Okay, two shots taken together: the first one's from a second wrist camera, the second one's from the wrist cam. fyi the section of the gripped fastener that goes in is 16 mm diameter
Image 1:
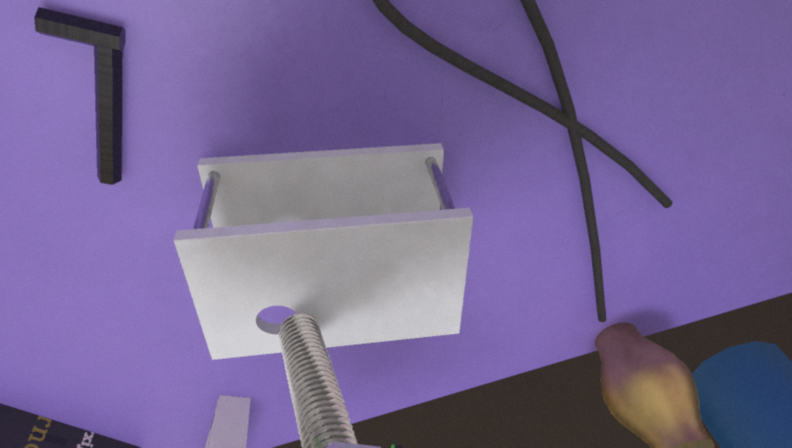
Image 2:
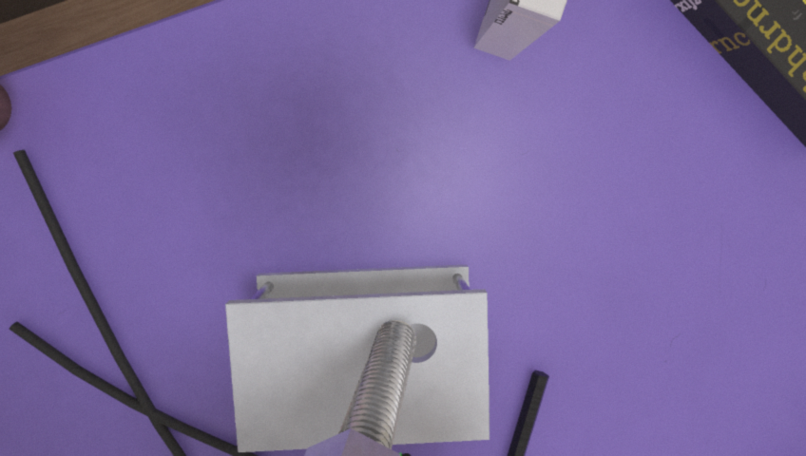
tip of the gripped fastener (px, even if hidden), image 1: (298, 329)
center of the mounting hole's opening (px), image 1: (277, 320)
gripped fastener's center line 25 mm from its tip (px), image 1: (309, 370)
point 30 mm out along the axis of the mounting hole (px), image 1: (273, 385)
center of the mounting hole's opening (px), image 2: (416, 343)
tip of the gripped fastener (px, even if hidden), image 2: (397, 336)
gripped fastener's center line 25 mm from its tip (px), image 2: (385, 373)
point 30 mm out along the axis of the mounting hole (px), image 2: (421, 374)
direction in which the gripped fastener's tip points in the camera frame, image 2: [0.15, -0.33, 0.93]
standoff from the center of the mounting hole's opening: 2 mm
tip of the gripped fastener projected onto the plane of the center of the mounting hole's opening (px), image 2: (397, 334)
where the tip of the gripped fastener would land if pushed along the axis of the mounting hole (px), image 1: (298, 325)

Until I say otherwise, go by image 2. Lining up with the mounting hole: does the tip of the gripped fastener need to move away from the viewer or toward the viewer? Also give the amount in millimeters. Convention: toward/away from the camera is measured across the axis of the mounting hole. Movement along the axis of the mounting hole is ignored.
away, 4 mm

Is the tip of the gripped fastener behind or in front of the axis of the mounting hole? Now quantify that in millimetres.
in front, 4 mm

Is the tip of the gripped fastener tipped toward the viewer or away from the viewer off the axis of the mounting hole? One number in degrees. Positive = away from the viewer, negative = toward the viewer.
-11

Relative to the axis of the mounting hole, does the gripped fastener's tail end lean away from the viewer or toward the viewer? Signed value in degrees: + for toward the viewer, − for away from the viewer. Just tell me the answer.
-11
